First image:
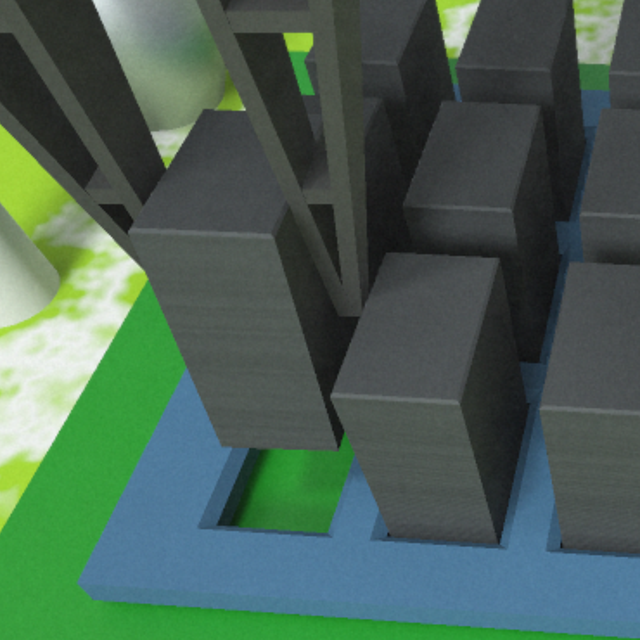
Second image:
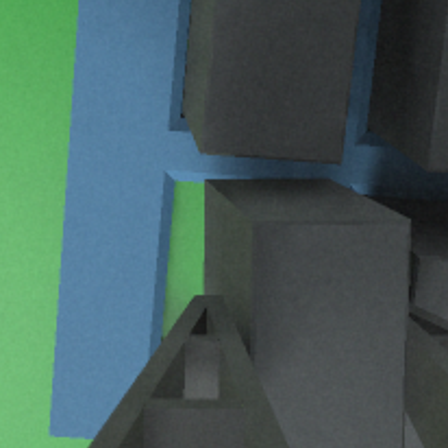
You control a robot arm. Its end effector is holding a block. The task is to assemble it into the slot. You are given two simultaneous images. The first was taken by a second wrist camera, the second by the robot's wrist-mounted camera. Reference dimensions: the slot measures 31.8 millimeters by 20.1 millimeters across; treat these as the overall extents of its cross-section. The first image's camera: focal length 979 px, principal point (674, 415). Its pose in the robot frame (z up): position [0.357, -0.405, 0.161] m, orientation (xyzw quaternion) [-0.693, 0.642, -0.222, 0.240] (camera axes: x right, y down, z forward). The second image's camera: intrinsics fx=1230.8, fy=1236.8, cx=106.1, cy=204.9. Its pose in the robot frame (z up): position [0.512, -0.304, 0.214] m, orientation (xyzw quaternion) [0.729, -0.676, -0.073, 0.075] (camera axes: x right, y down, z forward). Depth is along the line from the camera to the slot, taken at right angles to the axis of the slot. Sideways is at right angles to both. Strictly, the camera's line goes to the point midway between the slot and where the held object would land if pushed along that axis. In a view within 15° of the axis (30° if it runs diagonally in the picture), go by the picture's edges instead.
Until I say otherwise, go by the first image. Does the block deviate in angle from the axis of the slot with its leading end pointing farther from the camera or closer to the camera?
Closer
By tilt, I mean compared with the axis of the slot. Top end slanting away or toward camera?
away
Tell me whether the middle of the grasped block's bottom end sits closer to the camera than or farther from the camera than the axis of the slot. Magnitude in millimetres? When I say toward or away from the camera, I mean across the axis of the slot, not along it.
1.4 mm farther
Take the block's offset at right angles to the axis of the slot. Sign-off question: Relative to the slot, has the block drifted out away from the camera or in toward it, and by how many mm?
Out away from the camera, 1.4 mm
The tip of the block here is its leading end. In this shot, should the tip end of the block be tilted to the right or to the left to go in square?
It should be tilted to the right.
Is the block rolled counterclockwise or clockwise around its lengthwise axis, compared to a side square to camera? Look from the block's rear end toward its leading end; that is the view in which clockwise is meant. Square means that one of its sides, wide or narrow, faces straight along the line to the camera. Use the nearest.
Clockwise
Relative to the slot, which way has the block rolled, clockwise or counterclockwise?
Counterclockwise
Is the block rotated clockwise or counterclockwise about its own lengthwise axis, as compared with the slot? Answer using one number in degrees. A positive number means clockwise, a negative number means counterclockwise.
-4
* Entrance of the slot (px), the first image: (296, 450)
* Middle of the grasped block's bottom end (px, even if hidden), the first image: (304, 384)
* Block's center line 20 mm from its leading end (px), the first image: (277, 298)
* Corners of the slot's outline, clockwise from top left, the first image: (271, 381), (373, 387), (324, 527), (212, 519)
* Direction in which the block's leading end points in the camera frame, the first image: [-0.06, 0.67, 0.74]
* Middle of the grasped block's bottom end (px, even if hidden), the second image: (264, 276)
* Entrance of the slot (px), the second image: (227, 280)
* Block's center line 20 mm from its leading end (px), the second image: (289, 304)
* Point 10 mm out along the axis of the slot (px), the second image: (233, 297)
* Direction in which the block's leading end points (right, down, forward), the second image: [-0.05, -0.13, 0.99]
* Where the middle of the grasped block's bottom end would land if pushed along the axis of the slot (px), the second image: (254, 255)
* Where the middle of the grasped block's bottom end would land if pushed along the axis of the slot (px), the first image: (326, 431)
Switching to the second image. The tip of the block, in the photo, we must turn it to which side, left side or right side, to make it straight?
right
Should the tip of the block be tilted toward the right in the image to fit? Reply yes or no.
yes
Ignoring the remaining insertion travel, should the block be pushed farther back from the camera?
Yes.
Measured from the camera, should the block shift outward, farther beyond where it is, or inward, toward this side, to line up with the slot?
Outward
